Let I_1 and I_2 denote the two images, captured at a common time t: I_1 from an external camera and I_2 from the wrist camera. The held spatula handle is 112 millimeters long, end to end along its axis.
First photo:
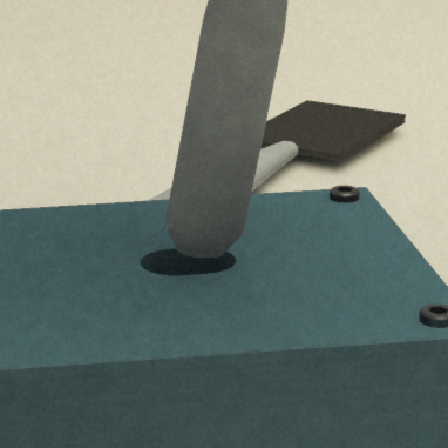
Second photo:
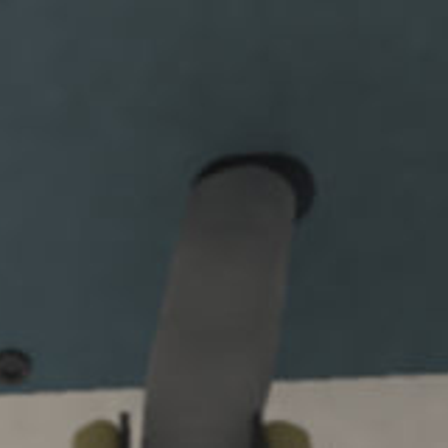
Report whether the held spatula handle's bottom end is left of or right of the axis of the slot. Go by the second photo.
Left

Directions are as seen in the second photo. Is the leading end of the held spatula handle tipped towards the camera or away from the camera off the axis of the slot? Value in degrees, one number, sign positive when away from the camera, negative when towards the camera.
2

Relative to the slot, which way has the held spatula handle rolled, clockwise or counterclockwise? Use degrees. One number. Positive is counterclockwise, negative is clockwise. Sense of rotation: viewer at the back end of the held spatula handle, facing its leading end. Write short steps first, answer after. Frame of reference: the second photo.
Across its leading end, its midline runs from x=213, y=193 to x=274, y=179
Matched to the slot, that would run from x=212, y=184 to x=276, y=188
So it's rolled about 17° counterclockwise
Final answer: 17

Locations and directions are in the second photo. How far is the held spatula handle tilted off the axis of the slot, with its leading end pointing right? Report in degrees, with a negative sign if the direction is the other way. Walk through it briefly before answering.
Leading end at x=244, y=186
30 mm back along its center line: x=216, y=339
If it were straight, that would be at x=272, y=342
The difference has a component of 54.8 px left
At about 9.87 px/mm, that's 54.8 / 9.87 = 5.6 mm
Its back end leans asin(5.6 / 30) = 11° that way, so its leading end points right
Final answer: 11

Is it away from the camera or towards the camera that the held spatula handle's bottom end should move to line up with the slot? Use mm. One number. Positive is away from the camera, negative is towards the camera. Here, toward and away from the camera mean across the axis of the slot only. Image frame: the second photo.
3.0

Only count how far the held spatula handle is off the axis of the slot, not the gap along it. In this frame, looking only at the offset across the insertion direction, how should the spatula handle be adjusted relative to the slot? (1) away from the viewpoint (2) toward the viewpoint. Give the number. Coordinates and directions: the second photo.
1
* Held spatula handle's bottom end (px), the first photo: x=199, y=250
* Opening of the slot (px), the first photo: x=188, y=261
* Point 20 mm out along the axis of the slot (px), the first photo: x=186, y=139
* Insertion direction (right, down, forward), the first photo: [0.04, 0.94, 0.34]
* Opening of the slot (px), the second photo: x=253, y=193
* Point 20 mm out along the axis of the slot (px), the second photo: x=271, y=290
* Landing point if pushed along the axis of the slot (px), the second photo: x=241, y=174
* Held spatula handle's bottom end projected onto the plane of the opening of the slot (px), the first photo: x=199, y=267

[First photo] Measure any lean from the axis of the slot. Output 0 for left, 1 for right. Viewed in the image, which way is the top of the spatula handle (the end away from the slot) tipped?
1

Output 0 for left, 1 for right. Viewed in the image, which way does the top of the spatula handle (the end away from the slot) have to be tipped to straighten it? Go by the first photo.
0
